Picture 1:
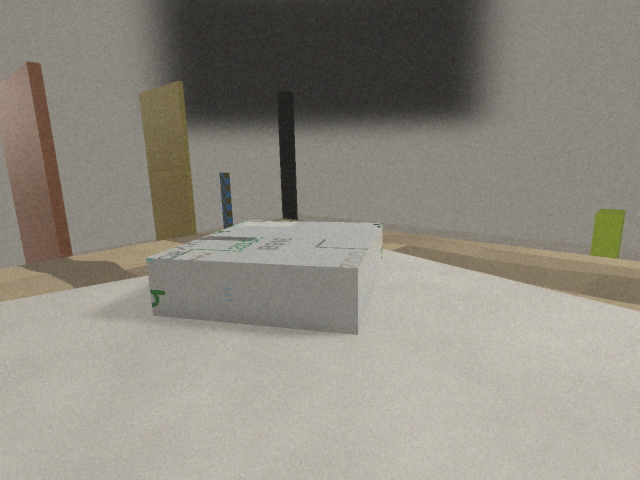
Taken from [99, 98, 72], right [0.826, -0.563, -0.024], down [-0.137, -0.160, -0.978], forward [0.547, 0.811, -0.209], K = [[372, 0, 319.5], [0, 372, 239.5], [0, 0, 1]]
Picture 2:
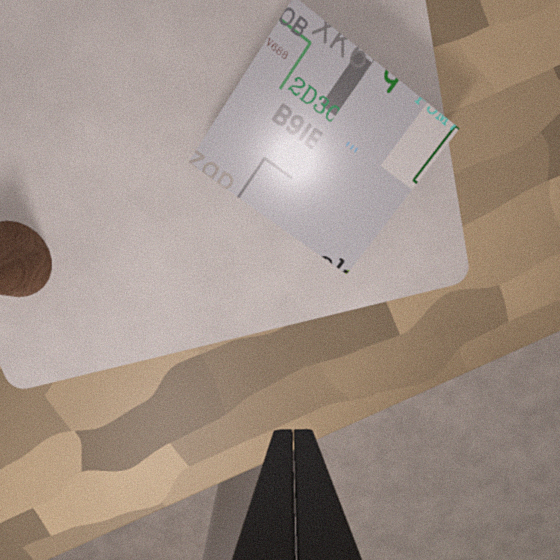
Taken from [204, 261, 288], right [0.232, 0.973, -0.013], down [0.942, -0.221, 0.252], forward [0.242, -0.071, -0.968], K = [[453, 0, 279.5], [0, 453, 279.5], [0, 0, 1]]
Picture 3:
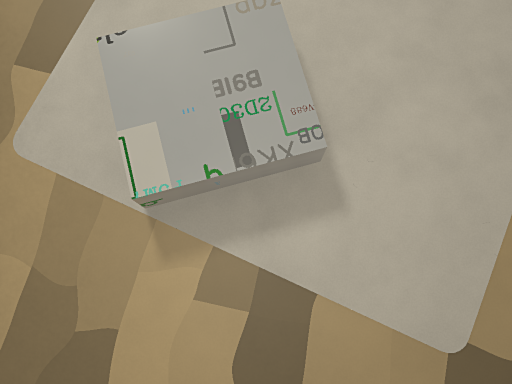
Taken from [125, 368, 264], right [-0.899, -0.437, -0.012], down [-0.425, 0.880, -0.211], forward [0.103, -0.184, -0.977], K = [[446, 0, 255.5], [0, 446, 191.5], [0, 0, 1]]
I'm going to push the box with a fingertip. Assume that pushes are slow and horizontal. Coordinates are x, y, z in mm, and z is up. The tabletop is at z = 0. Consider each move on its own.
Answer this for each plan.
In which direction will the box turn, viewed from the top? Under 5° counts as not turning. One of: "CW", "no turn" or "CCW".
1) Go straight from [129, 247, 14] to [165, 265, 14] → no turn
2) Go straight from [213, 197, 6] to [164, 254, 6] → CW
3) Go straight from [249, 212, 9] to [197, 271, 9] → CW
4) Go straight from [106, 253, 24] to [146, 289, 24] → CW
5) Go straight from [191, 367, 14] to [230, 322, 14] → CW
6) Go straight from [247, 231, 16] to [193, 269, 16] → CW
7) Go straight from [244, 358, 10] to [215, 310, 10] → no turn
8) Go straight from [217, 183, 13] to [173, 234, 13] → CW
